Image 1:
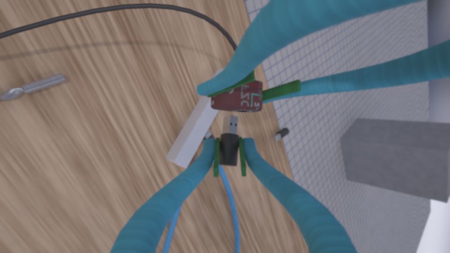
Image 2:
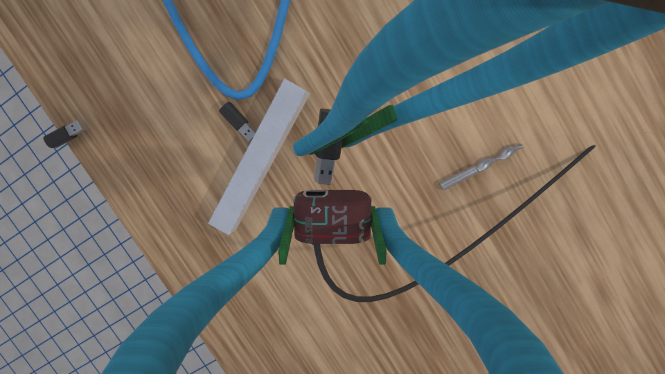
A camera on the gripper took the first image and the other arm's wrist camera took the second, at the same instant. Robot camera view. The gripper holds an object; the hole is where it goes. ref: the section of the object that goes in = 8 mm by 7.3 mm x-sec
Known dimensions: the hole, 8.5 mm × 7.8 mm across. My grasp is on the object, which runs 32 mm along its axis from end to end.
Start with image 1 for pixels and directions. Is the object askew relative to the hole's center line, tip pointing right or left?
Right

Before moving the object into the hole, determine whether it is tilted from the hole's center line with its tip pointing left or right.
Right

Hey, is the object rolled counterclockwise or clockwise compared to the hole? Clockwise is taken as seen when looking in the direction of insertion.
Counterclockwise

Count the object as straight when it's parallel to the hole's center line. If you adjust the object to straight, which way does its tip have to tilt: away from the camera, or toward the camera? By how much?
Toward the camera, 8 degrees

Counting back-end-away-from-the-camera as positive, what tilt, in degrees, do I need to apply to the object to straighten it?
8 degrees

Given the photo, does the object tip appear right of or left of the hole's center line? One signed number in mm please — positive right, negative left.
-7.3

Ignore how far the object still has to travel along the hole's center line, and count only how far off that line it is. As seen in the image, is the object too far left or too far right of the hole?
Too far left

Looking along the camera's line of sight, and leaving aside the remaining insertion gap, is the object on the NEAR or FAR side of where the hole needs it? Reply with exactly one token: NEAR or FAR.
FAR

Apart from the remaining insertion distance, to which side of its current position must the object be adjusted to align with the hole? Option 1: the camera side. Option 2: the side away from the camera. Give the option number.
1

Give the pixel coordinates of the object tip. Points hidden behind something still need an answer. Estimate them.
(231, 116)

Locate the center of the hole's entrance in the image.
(242, 111)

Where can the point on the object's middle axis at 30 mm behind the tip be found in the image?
(227, 162)

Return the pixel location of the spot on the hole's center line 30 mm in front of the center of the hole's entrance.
(242, 158)

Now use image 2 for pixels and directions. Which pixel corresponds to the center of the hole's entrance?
(315, 193)

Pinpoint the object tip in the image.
(323, 181)

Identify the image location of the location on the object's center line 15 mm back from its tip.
(327, 149)

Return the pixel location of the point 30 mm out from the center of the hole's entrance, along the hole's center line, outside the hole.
(314, 123)

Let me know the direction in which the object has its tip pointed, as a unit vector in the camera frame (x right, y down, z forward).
[-0.14, 0.93, 0.33]

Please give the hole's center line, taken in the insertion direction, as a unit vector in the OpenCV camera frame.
[0.00, 0.96, 0.27]

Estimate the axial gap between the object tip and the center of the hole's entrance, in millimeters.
3.4 mm

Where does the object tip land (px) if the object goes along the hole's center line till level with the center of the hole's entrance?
(323, 189)

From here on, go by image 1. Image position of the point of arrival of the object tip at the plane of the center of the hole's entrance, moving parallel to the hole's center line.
(231, 111)

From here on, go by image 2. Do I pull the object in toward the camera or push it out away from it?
Pull it in toward the camera, 7.5 mm.
